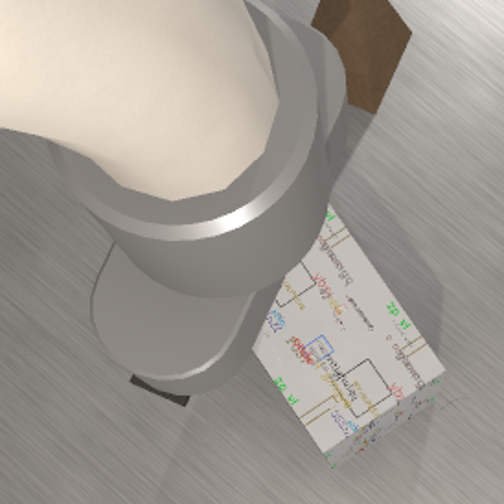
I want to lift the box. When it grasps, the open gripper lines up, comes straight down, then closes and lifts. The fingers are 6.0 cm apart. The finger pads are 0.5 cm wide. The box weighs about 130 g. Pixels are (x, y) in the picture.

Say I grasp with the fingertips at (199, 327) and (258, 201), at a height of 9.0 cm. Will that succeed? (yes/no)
no
